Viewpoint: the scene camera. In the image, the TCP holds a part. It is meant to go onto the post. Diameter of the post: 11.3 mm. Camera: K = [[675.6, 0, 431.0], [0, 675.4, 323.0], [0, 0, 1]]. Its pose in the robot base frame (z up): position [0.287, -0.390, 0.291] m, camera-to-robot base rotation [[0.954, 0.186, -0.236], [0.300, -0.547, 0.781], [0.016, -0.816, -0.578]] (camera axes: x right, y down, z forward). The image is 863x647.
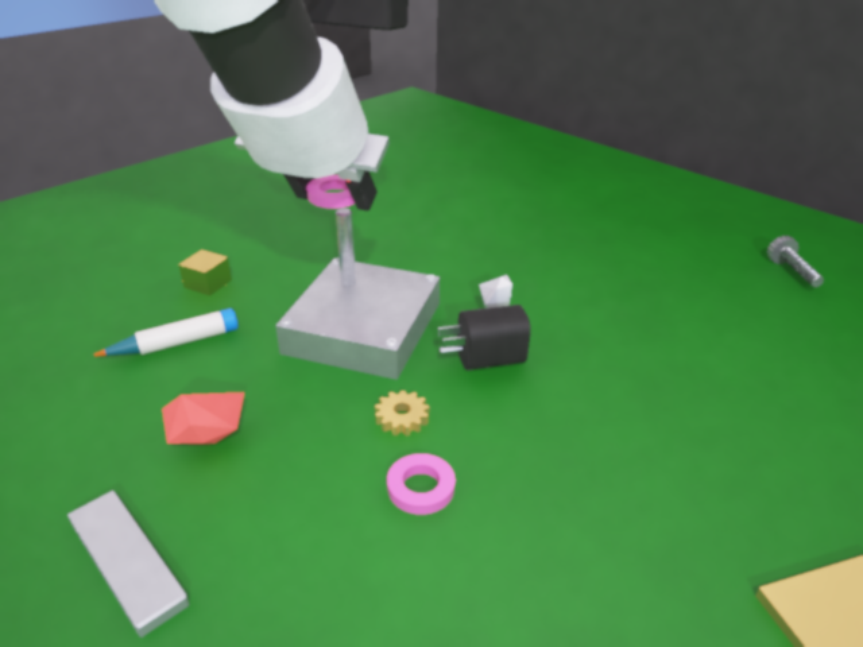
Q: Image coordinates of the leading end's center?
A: [335, 195]
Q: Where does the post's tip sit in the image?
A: [343, 210]
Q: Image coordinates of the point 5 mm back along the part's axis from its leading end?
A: [334, 189]
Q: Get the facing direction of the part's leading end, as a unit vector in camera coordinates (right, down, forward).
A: [0.00, 0.80, 0.61]
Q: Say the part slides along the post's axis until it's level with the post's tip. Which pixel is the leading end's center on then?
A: [336, 209]
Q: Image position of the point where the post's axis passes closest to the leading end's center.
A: [342, 196]
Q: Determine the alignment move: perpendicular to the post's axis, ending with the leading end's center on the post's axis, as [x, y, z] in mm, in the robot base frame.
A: [5.4, 0.2, 0.0]
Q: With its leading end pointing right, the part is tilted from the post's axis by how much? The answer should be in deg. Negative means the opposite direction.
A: 1.0
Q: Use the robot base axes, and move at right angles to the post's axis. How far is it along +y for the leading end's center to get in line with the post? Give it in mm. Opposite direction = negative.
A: 0
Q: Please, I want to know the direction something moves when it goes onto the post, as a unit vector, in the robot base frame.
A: [0.00, 0.00, -1.00]
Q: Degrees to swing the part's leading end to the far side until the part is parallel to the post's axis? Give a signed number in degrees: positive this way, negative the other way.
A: -1.8
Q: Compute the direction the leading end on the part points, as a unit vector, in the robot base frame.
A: [0.00, 0.04, -1.00]
